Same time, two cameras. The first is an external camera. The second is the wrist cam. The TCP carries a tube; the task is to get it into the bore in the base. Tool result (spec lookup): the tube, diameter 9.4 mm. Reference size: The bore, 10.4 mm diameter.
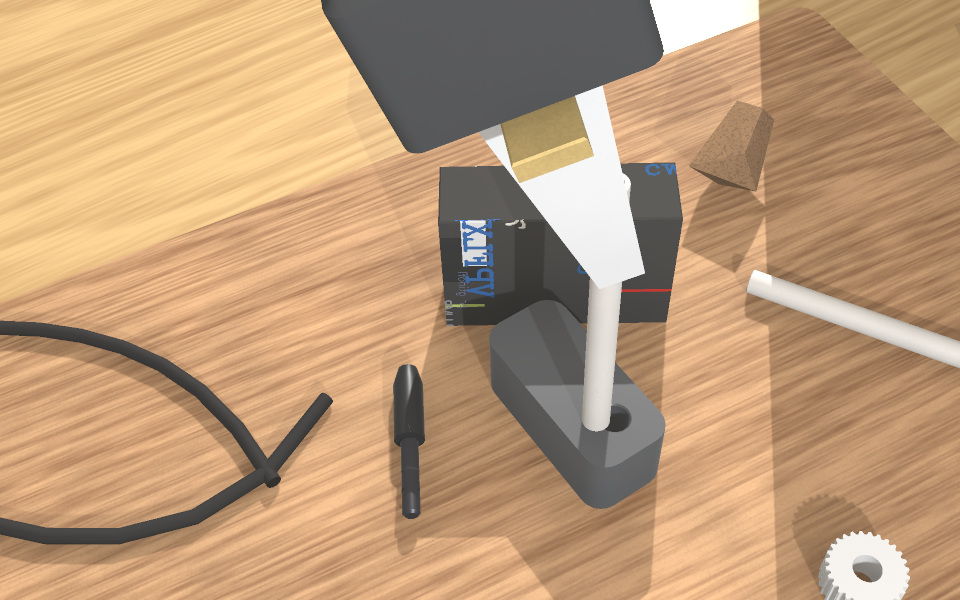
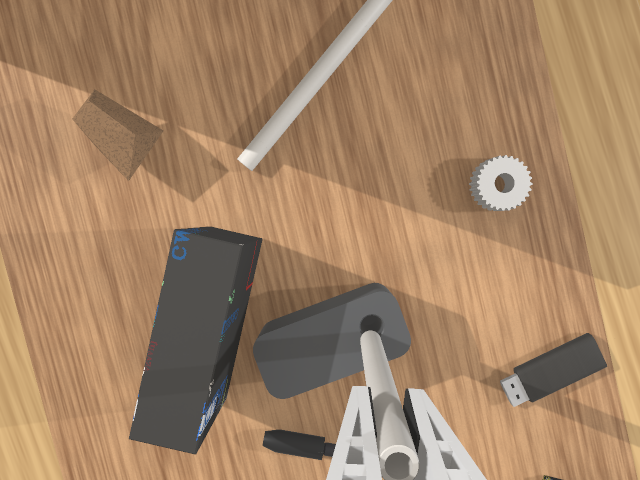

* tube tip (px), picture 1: [595, 419]
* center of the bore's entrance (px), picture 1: [614, 417]
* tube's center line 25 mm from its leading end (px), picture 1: [599, 375]
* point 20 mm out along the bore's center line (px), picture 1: [618, 385]
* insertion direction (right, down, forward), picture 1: [0.03, 0.61, 0.79]
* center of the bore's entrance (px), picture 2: [372, 326]
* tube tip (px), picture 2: [370, 340]
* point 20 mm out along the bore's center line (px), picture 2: [376, 337]
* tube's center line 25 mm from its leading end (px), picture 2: [374, 356]
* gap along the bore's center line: 0.000 m
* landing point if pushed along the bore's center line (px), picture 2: [370, 340]
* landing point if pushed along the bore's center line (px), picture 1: [595, 420]
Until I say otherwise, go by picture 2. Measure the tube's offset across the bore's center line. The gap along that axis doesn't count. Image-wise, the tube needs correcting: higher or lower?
Higher
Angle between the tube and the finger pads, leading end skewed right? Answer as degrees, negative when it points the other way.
3
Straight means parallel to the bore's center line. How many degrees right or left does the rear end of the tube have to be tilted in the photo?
2° right.
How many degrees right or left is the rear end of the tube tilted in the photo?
2° left.
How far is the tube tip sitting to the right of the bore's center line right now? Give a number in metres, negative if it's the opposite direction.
-0.001
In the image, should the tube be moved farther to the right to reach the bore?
Yes
